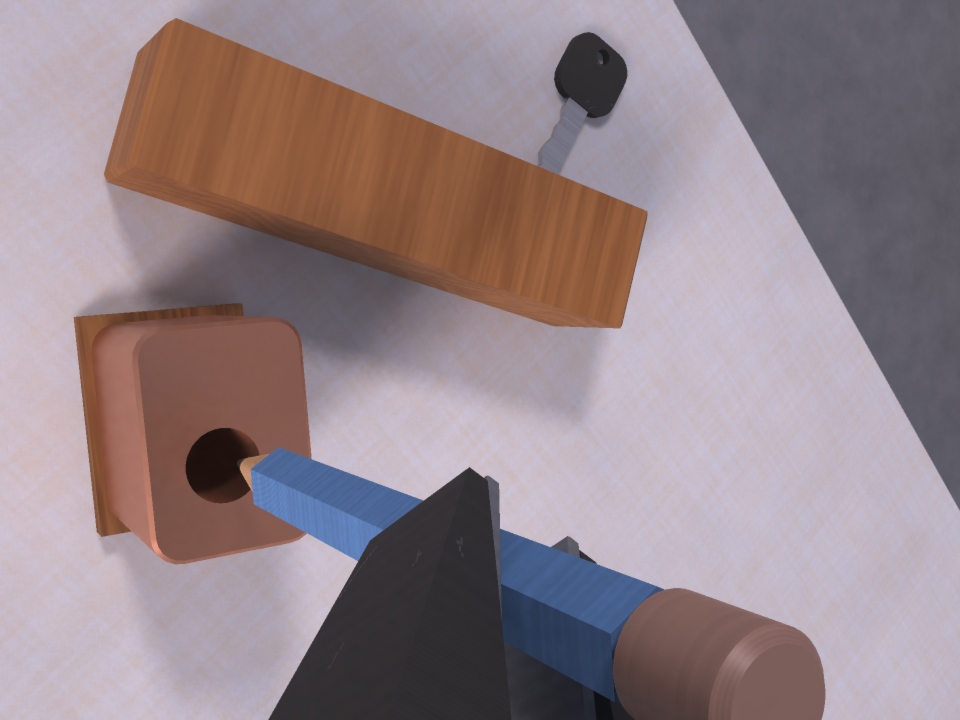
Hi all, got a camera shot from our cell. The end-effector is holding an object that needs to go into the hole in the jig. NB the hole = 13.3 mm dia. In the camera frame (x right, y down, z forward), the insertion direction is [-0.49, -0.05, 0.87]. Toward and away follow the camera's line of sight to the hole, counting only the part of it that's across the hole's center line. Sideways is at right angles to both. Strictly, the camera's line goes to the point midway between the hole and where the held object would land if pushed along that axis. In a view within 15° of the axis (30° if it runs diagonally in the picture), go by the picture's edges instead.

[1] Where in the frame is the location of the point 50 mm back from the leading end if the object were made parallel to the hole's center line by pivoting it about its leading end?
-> (354, 514)
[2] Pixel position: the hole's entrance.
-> (223, 465)
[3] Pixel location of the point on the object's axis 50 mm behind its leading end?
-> (354, 514)
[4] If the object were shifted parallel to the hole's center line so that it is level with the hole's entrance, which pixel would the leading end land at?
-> (225, 456)
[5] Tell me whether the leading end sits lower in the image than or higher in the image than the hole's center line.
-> higher
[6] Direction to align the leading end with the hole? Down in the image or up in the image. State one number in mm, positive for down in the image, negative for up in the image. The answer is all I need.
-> 2
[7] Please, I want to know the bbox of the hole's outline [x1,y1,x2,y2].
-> [185, 427, 260, 503]
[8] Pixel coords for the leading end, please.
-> (239, 462)
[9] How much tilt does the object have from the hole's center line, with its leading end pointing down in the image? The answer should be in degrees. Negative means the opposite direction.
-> 0
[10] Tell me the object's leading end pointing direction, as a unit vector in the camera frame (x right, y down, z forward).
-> [-0.49, -0.05, 0.87]
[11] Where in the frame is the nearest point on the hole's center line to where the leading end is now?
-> (238, 472)
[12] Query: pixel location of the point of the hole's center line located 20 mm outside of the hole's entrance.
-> (258, 482)
